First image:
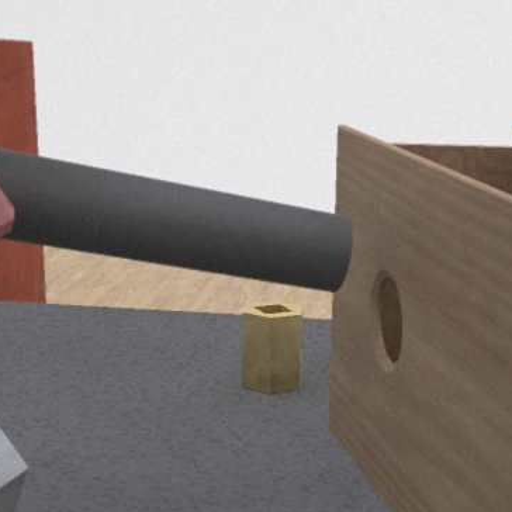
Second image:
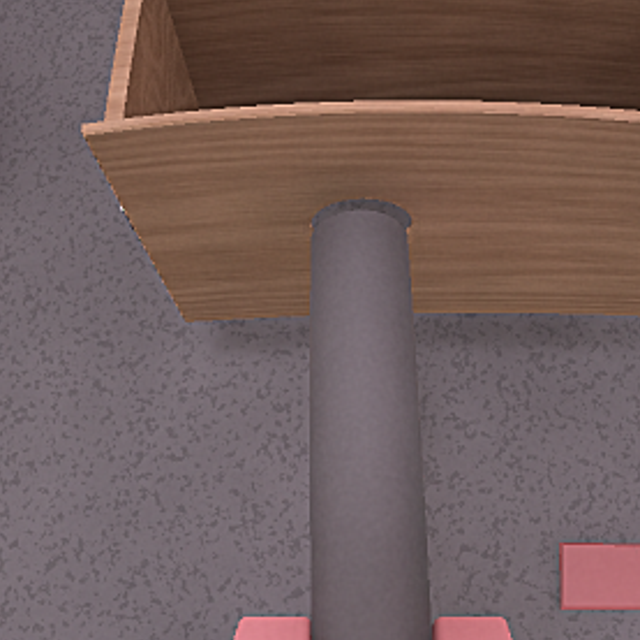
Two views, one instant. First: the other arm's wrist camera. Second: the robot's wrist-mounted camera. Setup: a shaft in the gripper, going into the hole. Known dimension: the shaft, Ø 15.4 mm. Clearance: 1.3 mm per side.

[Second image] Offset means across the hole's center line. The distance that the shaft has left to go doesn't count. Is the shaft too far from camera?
No
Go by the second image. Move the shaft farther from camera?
Yes
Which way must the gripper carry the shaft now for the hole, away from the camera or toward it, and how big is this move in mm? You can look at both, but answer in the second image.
Away from the camera, 13.9 mm.
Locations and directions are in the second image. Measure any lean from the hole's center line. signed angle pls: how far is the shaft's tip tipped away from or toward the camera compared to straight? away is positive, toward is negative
+11°
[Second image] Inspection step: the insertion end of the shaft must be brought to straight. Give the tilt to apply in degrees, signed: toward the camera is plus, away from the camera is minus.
11°
